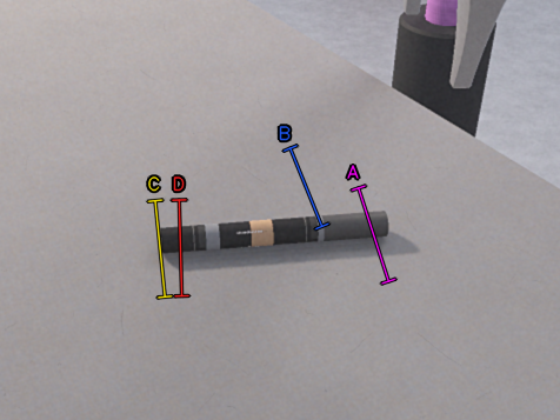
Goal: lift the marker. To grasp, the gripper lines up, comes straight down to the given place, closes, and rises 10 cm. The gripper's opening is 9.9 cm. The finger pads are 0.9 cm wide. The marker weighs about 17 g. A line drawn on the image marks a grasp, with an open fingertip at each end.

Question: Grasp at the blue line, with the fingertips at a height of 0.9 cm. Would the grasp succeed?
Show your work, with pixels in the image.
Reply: Open fingertips: (290, 148) and (322, 226)
Way in: a finger hits the marker at (322, 218).
Answer: No.
